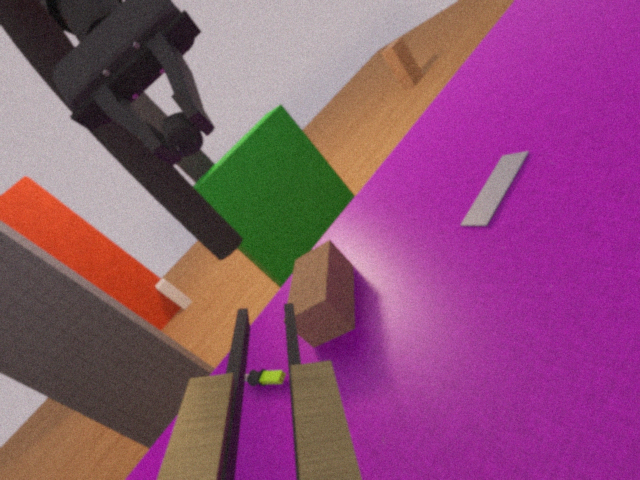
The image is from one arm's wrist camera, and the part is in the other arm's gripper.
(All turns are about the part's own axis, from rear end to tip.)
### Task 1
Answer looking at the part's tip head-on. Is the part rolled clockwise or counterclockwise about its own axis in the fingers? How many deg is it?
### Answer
Clockwise, 19°
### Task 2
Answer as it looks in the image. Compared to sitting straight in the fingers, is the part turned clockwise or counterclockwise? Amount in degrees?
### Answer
Clockwise, 19°
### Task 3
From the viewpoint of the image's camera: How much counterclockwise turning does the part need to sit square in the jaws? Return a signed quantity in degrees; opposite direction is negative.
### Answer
19
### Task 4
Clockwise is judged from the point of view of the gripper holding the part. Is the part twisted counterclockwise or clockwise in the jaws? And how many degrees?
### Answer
Counterclockwise, 19°
